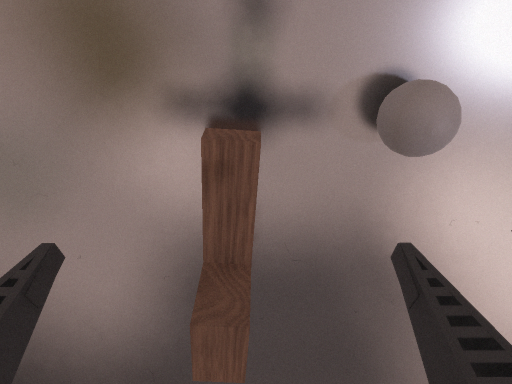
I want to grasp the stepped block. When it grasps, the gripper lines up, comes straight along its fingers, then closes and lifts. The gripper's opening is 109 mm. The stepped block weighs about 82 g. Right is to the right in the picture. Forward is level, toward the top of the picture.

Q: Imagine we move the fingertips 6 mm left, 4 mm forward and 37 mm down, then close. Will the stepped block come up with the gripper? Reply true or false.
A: false
